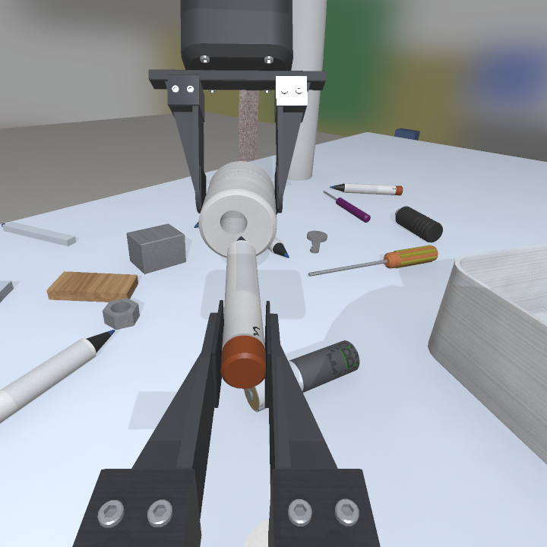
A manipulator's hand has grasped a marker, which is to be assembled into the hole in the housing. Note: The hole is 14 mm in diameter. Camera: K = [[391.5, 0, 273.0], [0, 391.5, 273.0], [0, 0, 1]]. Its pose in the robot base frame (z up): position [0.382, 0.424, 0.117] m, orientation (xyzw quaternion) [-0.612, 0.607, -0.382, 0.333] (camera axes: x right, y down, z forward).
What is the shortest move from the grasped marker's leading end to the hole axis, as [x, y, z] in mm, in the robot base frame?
[-0.3, 4.3, 3.9]
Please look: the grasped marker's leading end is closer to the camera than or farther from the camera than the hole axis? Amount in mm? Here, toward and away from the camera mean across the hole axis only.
3 mm farther
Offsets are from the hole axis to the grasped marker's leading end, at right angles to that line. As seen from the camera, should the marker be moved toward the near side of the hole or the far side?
near
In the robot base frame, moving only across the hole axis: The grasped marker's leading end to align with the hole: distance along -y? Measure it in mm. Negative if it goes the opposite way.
-4
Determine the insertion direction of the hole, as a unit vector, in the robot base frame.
[1.00, 0.00, 0.06]
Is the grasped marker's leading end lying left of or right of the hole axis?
right
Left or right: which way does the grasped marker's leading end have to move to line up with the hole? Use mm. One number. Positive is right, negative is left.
-5
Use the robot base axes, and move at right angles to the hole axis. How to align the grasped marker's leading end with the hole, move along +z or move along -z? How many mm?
4 mm +z
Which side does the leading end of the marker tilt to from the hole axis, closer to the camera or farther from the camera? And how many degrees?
6° farther
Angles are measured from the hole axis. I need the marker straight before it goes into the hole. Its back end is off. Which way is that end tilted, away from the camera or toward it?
Toward the camera.
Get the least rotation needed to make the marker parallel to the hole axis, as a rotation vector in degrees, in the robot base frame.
[0, -6, -3]
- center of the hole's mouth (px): (233, 222)
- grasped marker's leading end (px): (241, 237)
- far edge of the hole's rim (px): (232, 234)
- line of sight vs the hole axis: 26°
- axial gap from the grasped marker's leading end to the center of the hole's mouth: 8 mm
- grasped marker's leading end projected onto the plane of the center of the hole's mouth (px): (241, 230)
